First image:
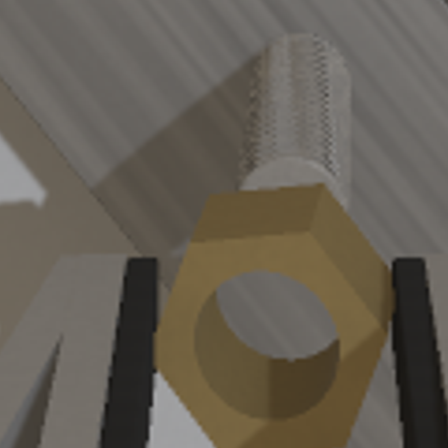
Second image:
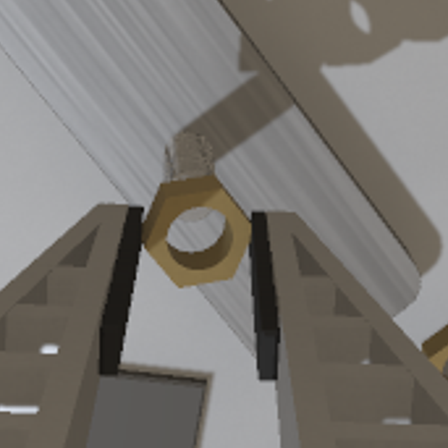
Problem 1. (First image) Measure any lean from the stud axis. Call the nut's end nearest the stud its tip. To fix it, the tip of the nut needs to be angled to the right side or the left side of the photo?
It needs to be angled to the left side.
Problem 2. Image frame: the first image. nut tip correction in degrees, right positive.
-6
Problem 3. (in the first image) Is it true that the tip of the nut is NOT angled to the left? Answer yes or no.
yes
